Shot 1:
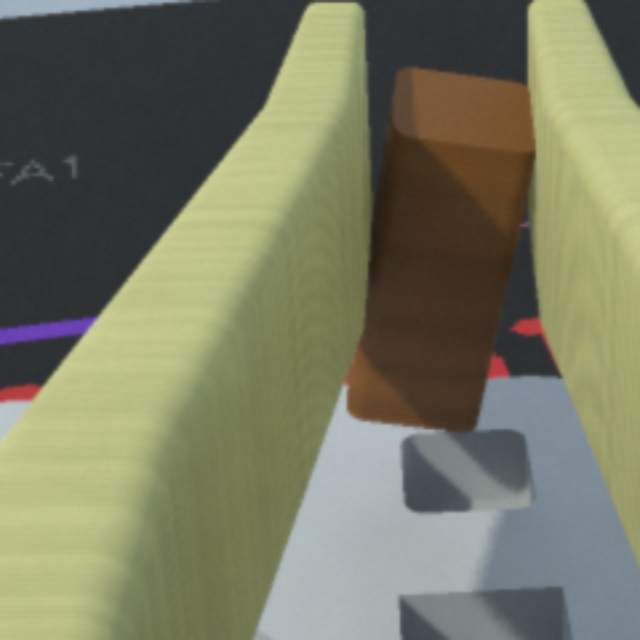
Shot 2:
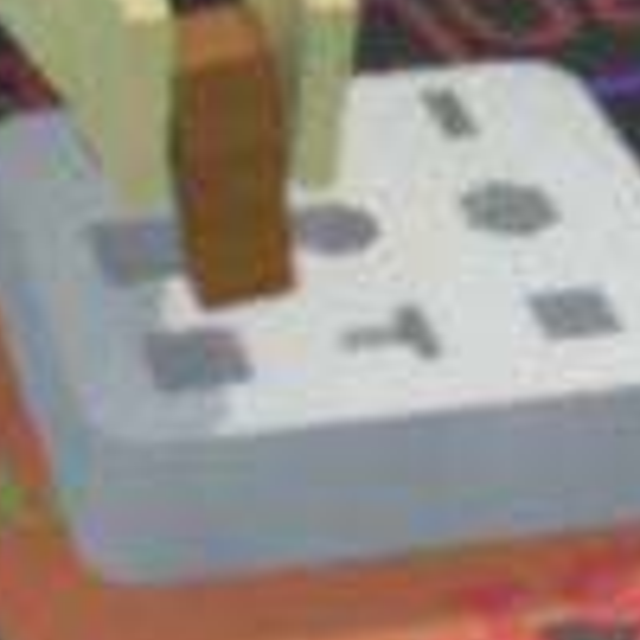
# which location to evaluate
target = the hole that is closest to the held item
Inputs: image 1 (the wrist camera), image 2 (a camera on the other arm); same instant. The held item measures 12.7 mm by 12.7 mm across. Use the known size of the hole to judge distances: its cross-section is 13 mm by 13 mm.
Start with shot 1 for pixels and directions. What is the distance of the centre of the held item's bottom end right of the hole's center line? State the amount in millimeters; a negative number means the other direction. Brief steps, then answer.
Tip at (412, 384), hole at (466, 469)
Gap along the axis ≈ 10.8 mm
Pushed straight in, it lands at (415, 474)
Its miss has a component of 51.1 px left
Scale that way ≈ 9.94 px/mm
Offset = 51.1 / 9.94 = 5.1 mm
So: -5.1
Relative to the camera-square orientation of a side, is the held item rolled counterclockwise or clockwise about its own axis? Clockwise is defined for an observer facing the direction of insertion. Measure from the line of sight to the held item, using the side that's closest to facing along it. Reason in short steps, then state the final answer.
Across its tip, its midline runs from (348, 376) to (477, 392)
Square to the camera, that would run from (348, 372) to (476, 397)
So it's rolled about 6° counterclockwise
So: counterclockwise
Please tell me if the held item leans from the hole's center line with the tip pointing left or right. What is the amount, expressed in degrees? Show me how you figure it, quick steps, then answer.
Tip at (412, 384)
30 mm back along its center line: (463, 120)
If it were straight, that would be at (404, 106)
The difference has a component of 58.7 px right
At about 11.16 px/mm, that's 58.7 / 11.16 = 5.3 mm
Its tail end leans asin(5.3 / 30) = 10° that way, so its tip points left
So: 10° left
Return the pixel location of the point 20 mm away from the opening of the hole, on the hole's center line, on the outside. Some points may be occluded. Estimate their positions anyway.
(464, 299)
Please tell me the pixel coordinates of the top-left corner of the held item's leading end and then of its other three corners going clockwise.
(351, 336), (475, 352), (478, 435), (345, 418)
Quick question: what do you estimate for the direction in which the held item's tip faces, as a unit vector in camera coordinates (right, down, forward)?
[-0.16, 0.86, 0.48]
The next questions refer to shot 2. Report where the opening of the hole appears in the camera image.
(195, 358)
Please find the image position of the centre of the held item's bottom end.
(241, 278)
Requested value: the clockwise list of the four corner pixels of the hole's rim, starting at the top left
(133, 334), (232, 323), (259, 382), (157, 394)
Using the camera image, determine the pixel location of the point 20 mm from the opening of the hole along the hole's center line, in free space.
(205, 217)
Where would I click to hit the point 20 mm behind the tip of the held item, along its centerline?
(221, 128)
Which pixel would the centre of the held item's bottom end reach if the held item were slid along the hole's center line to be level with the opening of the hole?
(235, 352)
